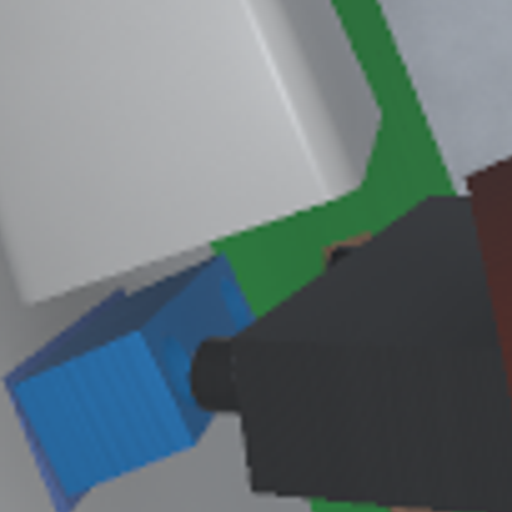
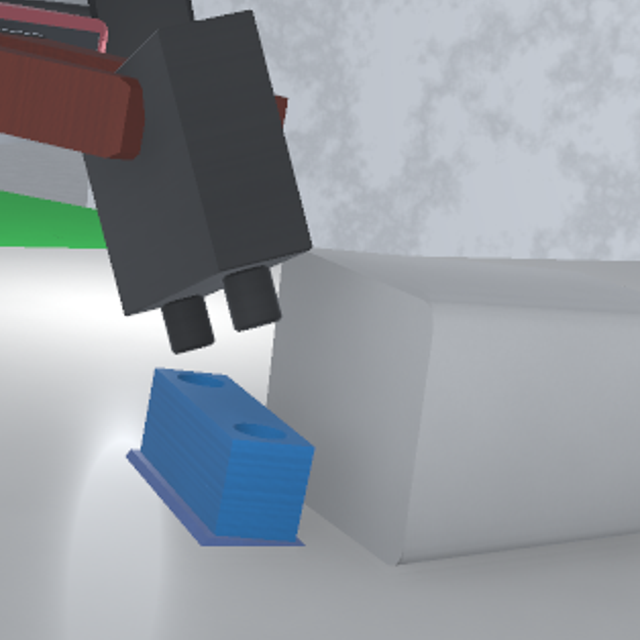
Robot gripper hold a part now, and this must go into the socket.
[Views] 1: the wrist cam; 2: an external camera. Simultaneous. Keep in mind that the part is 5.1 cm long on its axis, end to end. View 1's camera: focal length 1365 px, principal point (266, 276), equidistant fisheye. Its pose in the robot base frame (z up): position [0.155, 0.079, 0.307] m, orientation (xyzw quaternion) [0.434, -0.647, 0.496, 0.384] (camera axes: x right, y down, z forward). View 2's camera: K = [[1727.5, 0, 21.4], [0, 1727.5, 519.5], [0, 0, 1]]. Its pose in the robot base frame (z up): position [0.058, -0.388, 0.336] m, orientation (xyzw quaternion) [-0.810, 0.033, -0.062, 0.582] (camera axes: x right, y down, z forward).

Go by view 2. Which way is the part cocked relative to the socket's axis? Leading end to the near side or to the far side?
Near side

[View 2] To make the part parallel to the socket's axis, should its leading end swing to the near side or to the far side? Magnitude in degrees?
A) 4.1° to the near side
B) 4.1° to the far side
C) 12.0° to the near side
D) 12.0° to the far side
D

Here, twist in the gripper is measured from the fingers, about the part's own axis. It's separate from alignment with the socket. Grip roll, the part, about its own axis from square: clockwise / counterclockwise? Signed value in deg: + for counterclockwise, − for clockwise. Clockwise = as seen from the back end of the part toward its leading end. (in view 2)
-22.0

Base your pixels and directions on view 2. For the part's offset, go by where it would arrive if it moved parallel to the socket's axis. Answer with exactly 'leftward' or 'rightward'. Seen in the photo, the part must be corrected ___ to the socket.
rightward

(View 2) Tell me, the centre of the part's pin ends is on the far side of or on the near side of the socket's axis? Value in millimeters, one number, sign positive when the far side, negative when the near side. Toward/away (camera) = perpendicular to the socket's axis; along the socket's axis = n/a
6.8

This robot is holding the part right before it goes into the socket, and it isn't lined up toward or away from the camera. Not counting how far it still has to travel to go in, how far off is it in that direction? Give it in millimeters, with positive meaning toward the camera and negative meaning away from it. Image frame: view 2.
-6.8 mm

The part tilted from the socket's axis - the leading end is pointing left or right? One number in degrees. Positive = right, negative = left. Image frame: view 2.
25.1
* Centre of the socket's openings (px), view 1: (211, 336)
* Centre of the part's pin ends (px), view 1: (276, 322)
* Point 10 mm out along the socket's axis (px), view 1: (280, 306)
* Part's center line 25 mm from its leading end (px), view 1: (468, 329)
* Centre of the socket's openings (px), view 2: (229, 404)
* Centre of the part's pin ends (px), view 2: (224, 338)
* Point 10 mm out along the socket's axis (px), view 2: (239, 350)
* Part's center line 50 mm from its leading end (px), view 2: (156, 71)
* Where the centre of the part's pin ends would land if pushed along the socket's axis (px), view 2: (214, 393)
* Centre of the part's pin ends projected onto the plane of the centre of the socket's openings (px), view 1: (201, 354)

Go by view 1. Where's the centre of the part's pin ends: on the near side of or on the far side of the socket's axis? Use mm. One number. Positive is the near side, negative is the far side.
7.3

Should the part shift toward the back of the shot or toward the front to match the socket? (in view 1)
Toward the back
